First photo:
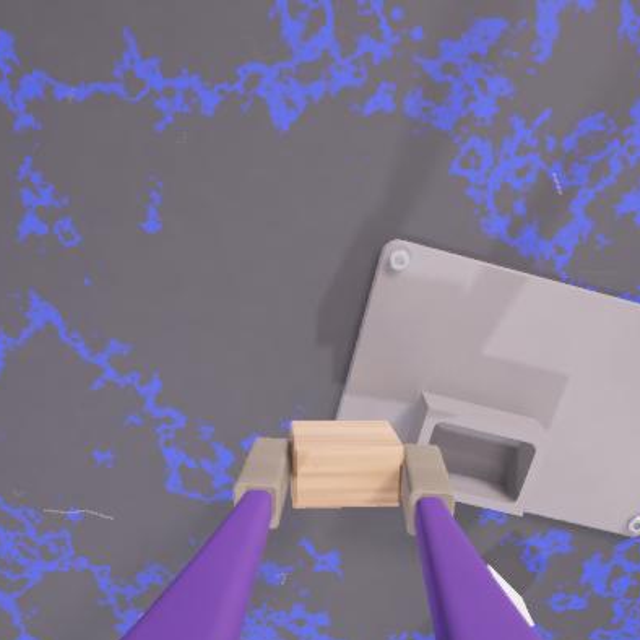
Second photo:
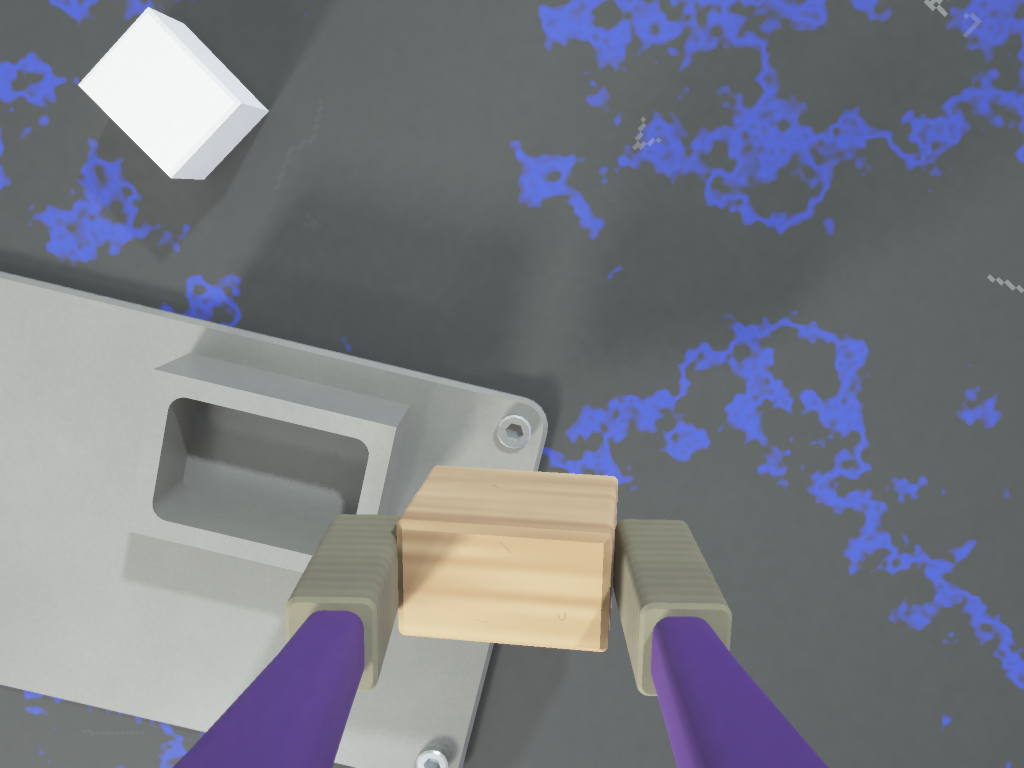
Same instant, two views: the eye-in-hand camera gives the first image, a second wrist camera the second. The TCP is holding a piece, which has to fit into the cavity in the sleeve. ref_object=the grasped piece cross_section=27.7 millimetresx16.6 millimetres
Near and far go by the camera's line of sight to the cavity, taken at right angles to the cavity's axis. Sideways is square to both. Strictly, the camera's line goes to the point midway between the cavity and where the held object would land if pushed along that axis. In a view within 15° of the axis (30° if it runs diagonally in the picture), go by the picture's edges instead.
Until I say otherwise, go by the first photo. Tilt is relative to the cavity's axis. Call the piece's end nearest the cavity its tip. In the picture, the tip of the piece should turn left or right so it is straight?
right
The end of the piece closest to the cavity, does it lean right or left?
It leans left.
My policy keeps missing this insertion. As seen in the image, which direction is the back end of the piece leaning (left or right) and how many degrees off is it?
Right, 7.0 degrees
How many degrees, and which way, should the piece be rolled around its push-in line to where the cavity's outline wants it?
12.4° clockwise.
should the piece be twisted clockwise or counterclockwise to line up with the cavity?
clockwise
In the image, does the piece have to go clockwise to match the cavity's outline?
Yes.
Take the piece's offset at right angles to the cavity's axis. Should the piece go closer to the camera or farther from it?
Farther
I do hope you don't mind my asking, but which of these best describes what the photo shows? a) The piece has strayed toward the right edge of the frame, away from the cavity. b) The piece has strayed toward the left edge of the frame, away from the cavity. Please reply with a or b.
b
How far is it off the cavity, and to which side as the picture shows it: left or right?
37.2 mm to the left
